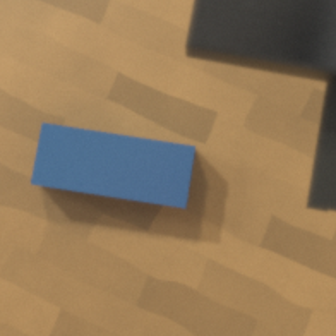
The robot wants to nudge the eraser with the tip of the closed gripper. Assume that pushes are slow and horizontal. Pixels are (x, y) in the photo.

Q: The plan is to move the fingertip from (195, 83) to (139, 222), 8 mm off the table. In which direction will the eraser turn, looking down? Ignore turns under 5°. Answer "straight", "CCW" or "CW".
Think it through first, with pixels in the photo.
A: In the photo, it goes mostly down.
The center of mass is at (115, 165).
The push's line passes right of the center of mass.
Pushing down, right of the center of mass, turns it clockwise.
Answer: CW
